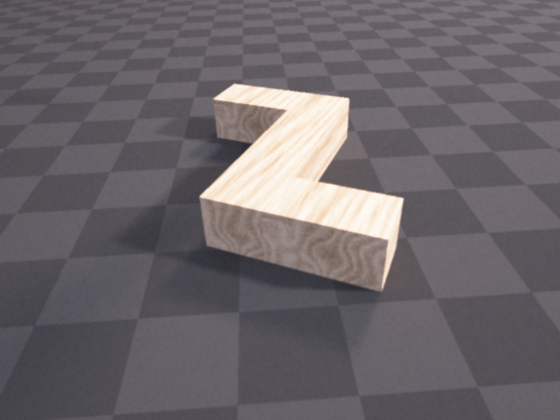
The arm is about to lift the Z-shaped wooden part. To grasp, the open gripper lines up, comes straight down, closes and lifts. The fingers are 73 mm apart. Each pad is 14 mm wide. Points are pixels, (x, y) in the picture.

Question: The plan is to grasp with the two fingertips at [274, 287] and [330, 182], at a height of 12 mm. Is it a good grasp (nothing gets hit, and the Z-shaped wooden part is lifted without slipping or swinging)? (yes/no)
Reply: yes
